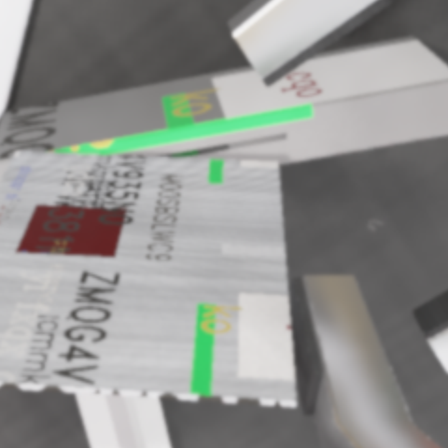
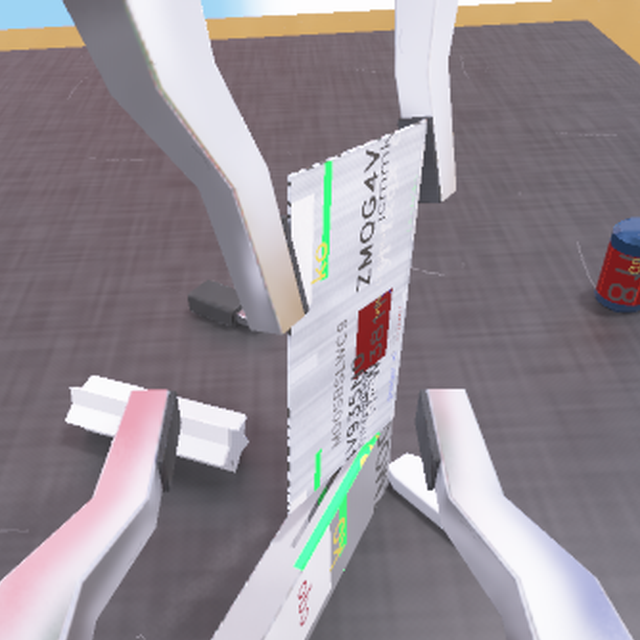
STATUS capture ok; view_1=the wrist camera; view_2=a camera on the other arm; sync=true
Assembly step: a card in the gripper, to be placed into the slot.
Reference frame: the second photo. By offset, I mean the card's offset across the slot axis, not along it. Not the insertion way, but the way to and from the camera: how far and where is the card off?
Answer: 1.2 mm too far from the camera
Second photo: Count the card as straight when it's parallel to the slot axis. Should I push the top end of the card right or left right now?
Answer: Left
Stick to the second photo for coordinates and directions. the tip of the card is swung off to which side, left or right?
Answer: left
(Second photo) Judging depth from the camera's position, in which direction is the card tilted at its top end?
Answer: Away from the camera's position
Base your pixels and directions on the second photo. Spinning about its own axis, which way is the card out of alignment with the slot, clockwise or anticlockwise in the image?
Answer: It's out clockwise.
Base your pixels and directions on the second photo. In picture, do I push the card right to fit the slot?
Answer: No
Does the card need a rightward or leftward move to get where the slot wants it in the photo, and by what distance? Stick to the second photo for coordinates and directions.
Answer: Leftward, 3.5 mm
